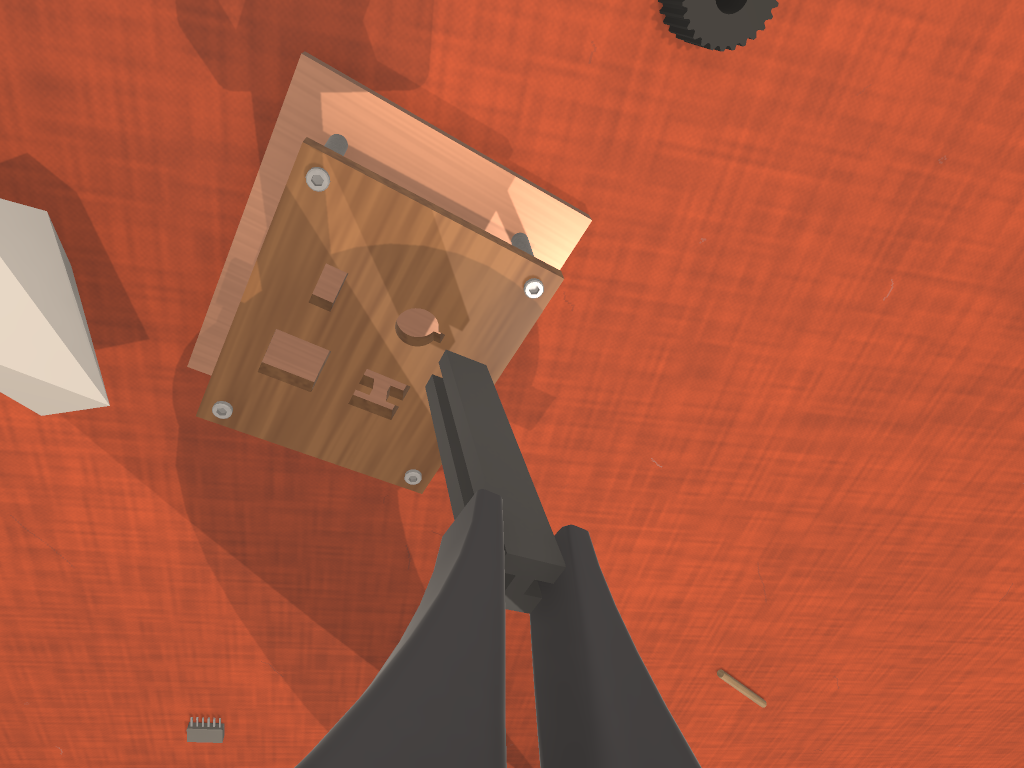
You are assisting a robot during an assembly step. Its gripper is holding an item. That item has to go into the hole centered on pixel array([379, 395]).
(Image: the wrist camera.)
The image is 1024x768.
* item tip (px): (455, 375)
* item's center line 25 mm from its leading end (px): (474, 436)
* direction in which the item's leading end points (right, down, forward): [-0.23, -0.52, 0.83]
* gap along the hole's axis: 11.4 mm
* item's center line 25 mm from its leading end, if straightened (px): (458, 440)
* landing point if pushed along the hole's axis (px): (454, 351)
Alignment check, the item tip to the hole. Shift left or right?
left
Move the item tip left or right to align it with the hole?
left
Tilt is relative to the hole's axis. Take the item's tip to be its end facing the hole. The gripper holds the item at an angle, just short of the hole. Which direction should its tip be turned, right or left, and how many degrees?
Right, 7 degrees
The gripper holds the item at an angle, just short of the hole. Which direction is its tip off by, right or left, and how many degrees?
Left, 7 degrees
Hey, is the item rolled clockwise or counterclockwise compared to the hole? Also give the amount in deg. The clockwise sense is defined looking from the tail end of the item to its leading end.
0 degrees
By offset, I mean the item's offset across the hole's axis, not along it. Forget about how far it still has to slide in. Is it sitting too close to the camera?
Yes
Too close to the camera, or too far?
Too close.
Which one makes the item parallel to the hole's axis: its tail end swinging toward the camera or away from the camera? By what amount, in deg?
away, 3 degrees
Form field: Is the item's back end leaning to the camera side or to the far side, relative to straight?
The back end leans 3° to the camera side.
